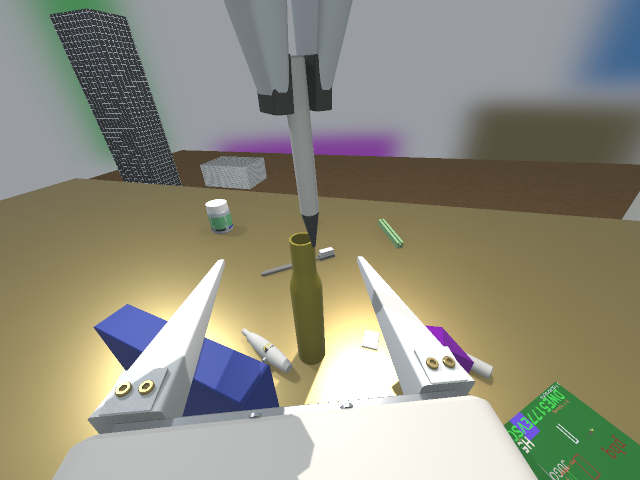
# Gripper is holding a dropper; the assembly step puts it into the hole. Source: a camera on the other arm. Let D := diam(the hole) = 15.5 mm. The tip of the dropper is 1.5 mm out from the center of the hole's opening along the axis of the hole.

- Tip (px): (314, 246)
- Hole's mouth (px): (301, 238)
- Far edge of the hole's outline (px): (301, 233)
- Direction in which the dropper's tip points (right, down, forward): [0.08, 0.84, 0.54]
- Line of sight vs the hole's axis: 59°
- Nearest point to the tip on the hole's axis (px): (301, 236)
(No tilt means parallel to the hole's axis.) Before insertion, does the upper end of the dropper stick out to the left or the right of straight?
left
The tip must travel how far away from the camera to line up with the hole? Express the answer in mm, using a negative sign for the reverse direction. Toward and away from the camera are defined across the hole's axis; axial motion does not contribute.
14.4
